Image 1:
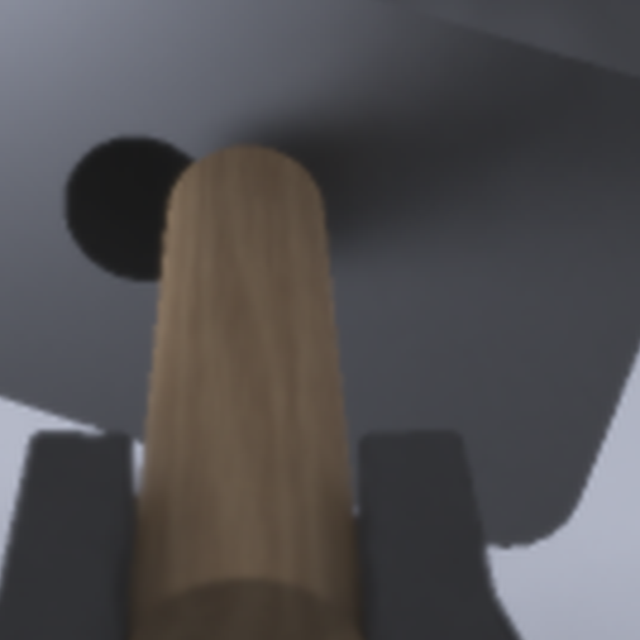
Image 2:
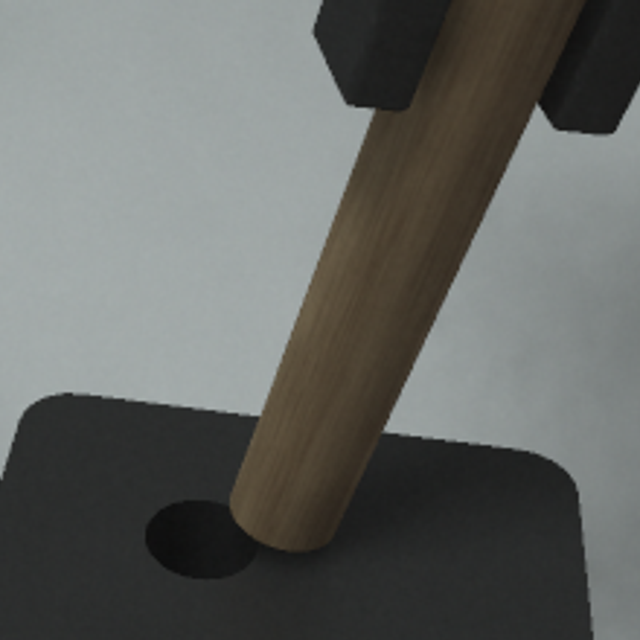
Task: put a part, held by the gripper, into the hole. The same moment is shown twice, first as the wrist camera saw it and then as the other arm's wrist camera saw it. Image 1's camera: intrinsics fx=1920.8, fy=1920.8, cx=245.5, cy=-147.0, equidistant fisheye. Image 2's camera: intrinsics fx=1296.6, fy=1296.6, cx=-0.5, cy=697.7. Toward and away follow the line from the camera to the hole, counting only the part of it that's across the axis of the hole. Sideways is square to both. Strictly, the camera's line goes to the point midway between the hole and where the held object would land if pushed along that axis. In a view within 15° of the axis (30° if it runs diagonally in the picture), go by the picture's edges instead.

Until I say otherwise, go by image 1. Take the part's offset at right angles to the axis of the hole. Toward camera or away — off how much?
5 mm toward the camera.

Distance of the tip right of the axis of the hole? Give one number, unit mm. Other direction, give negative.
+9

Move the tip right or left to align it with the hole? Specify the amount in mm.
left, 9 mm
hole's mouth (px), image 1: (140, 210)
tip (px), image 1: (245, 218)
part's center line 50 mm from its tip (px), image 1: (245, 516)
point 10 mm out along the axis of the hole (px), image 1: (116, 253)
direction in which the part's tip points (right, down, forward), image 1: [0.00, -0.19, 0.98]
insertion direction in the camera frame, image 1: [0.15, -0.19, 0.97]
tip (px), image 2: (283, 512)
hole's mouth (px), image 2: (201, 538)
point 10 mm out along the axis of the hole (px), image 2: (211, 477)
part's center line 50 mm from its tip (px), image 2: (449, 118)
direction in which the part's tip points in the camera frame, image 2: [-0.14, 0.63, 0.77]
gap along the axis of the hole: 3 mm
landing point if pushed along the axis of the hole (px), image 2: (279, 529)
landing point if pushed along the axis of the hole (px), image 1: (250, 206)

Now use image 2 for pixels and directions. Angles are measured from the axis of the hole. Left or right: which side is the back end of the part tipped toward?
Right

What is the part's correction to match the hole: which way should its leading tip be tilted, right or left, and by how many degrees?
Right, 8 degrees

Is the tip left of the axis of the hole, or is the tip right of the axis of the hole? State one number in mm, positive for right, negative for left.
+9

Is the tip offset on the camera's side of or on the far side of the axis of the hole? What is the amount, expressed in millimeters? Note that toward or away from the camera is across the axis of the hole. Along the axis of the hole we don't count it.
far side, 4 mm
